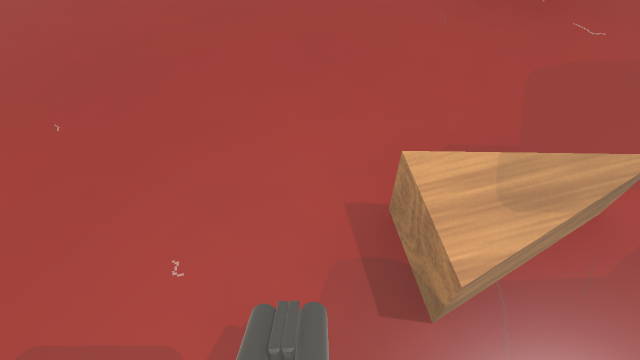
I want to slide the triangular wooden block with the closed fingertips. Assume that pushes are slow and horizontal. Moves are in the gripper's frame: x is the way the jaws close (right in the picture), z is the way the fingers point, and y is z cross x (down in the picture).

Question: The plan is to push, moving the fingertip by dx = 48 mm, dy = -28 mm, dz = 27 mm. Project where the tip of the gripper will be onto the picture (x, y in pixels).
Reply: (455, 188)

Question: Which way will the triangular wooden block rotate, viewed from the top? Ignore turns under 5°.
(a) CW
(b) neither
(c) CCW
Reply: a
